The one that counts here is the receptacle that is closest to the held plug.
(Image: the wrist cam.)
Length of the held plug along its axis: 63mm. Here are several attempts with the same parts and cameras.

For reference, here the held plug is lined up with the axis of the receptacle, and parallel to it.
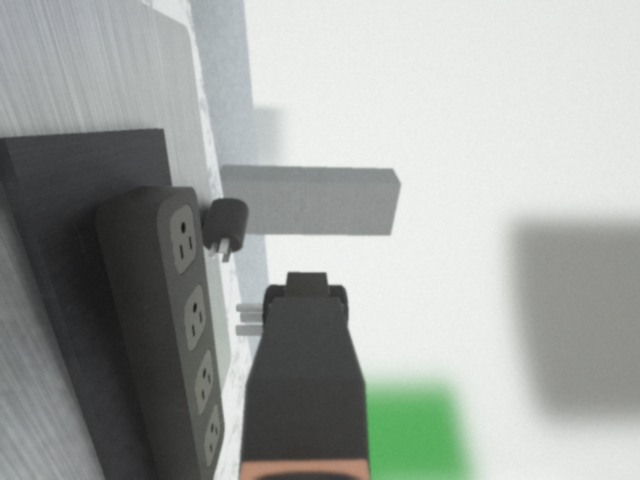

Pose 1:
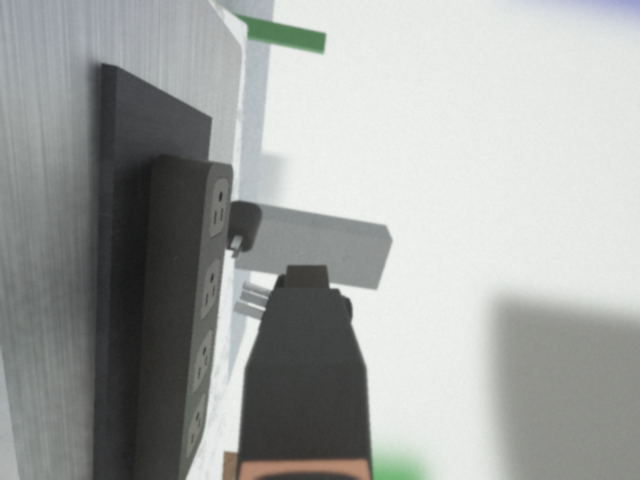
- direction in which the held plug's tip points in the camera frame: [-0.93, -0.35, -0.10]
